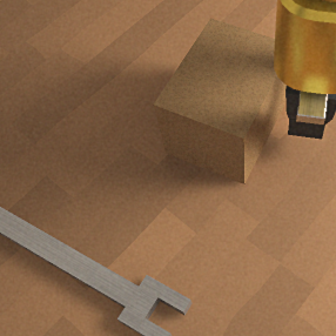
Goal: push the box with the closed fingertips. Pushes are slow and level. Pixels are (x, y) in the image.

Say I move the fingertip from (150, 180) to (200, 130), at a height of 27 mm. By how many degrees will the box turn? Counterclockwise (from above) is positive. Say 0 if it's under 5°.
0
